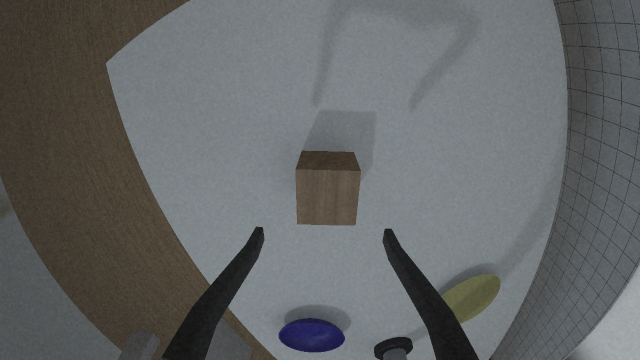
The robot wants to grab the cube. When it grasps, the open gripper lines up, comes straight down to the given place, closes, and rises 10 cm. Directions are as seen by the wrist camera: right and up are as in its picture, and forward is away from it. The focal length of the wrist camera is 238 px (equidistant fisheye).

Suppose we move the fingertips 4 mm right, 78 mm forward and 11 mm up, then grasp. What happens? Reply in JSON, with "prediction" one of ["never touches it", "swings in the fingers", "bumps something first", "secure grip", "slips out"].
{"prediction": "secure grip"}

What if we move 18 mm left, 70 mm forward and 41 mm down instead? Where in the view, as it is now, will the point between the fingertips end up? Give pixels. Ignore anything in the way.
[305, 258]

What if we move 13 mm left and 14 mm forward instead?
[307, 231]
